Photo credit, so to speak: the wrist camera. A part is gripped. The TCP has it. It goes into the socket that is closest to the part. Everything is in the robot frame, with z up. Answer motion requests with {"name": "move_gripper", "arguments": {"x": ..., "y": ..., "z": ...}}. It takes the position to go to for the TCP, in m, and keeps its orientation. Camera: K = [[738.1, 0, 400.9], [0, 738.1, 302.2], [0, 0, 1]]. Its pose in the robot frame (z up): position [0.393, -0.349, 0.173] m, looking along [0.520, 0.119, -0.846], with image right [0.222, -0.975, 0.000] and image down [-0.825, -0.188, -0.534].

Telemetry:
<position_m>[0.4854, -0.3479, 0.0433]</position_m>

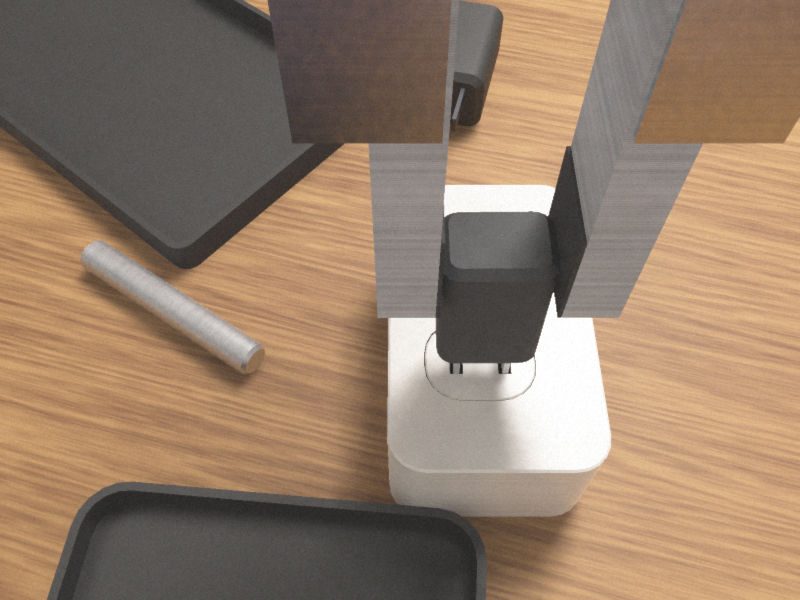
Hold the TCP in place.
{"name": "move_gripper", "arguments": {"x": 0.4854, "y": -0.3479, "z": 0.0433}}
